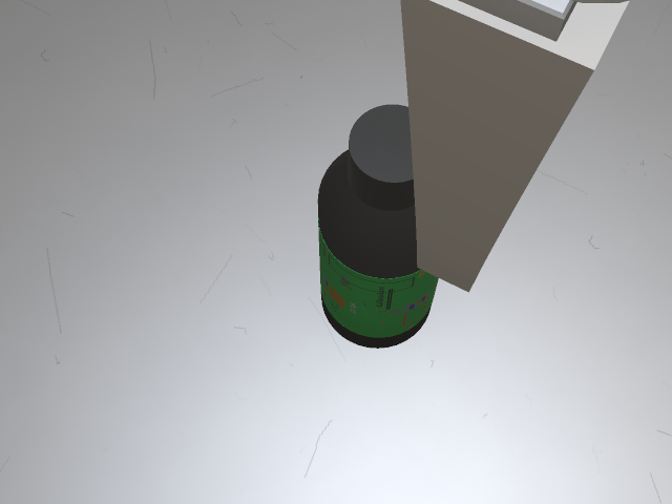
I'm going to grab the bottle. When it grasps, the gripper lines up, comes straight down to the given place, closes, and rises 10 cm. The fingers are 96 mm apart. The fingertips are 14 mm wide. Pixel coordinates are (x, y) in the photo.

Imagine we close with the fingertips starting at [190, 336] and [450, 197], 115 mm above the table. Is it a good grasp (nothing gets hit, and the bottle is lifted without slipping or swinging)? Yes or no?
No
